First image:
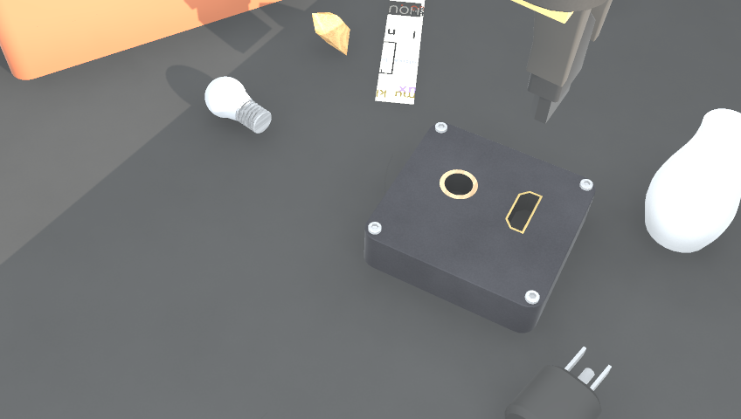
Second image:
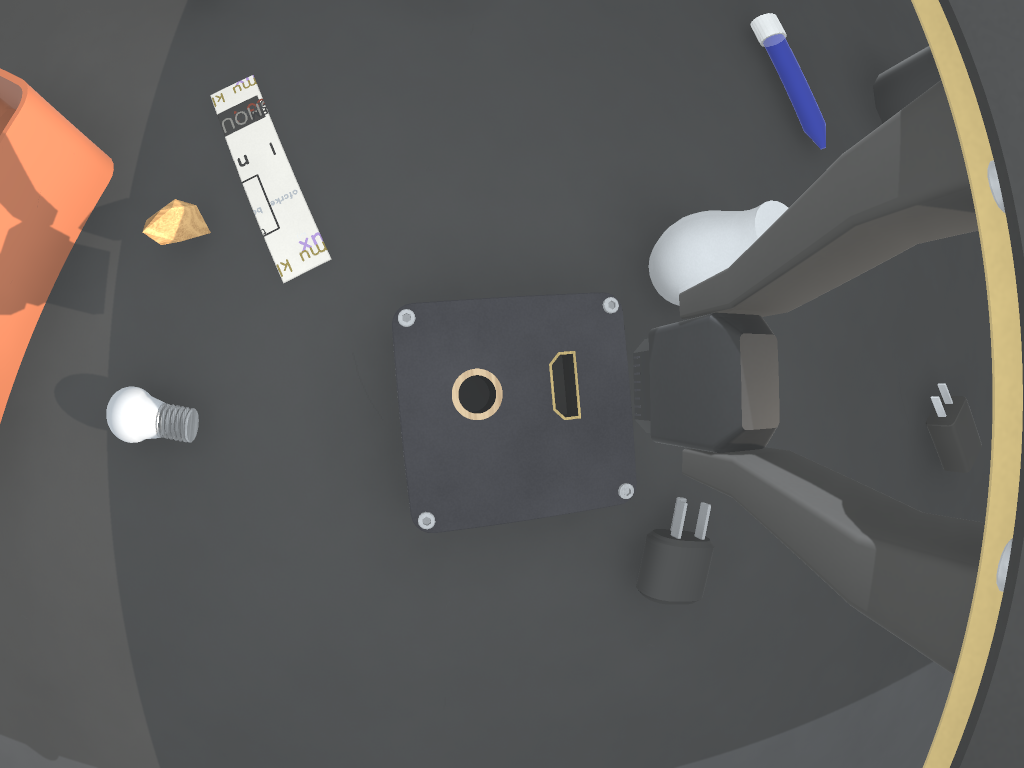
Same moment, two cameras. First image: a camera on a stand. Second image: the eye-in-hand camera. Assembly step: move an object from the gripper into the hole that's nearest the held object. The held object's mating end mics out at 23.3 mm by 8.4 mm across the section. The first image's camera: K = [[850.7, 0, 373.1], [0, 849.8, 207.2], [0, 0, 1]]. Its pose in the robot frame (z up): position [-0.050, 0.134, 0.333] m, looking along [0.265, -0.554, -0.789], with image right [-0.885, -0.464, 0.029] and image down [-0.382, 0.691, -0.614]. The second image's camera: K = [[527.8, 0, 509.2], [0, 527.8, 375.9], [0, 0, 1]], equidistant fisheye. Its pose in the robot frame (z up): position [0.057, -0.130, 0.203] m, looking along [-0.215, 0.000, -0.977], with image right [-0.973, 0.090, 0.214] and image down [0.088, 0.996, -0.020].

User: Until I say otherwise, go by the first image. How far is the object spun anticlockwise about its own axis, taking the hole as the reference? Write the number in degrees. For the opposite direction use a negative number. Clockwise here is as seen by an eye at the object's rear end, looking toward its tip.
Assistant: -4
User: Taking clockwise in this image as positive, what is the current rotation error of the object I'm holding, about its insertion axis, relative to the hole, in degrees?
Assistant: +4°
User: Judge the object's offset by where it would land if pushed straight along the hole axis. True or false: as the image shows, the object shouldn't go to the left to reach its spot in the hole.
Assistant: True
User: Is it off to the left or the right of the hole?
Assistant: left
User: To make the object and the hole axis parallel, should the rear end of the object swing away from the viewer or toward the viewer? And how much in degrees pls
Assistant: 1 degree toward
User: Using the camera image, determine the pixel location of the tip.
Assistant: (547, 103)
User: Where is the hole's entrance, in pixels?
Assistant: (522, 210)
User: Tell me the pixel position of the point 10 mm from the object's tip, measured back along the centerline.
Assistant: (552, 85)
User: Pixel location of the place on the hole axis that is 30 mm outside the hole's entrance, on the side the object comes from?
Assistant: (533, 169)
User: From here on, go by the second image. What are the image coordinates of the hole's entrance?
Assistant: (564, 385)
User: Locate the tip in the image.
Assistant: (648, 385)
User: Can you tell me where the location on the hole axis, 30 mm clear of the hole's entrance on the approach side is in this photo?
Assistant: (593, 385)
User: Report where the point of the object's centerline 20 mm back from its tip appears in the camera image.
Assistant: (689, 384)
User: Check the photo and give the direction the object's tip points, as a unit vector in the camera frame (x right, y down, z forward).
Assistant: [-0.21, 0.03, 0.98]
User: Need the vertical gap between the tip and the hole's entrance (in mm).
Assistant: 71.4
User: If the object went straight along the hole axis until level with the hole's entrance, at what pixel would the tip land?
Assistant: (561, 386)
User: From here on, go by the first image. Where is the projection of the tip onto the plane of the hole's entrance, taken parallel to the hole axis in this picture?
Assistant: (519, 209)
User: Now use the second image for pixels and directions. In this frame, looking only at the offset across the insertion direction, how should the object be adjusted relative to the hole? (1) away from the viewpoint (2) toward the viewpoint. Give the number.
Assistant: 1
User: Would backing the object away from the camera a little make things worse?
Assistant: No
